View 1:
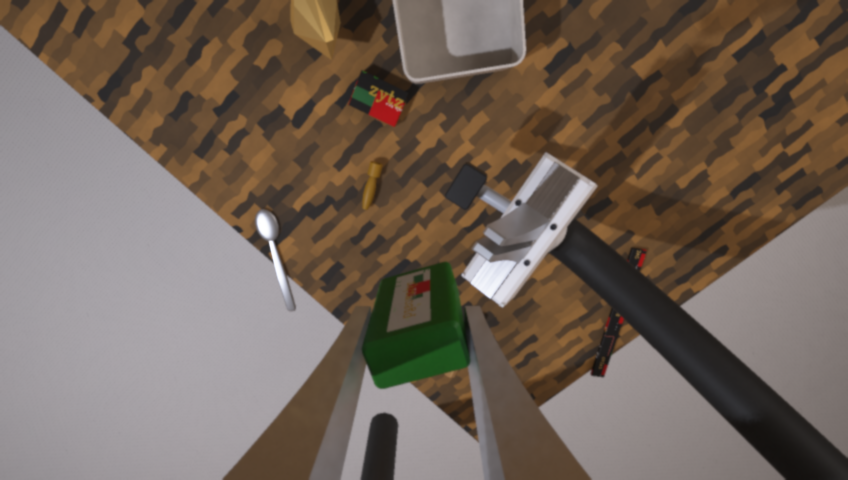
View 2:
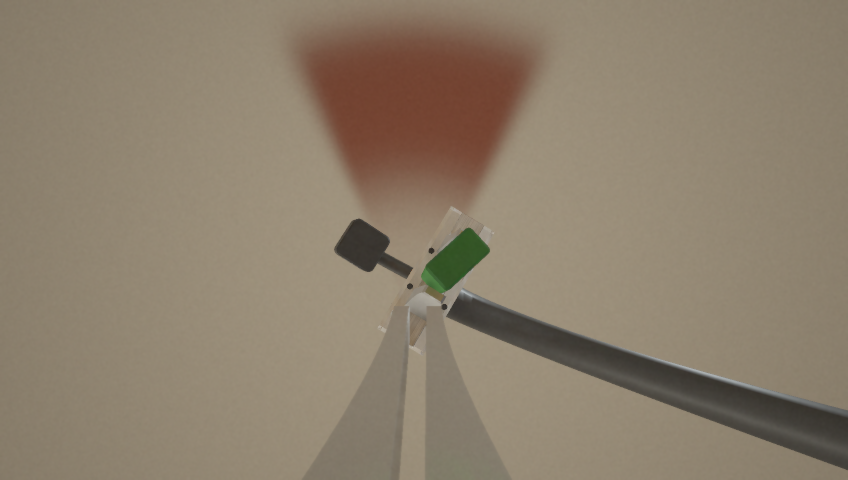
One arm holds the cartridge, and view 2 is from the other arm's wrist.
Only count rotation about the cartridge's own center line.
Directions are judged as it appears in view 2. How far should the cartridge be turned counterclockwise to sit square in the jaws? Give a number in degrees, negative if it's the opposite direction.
16.7

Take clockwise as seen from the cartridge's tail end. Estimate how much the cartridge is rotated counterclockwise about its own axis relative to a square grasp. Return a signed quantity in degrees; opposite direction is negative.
16.7
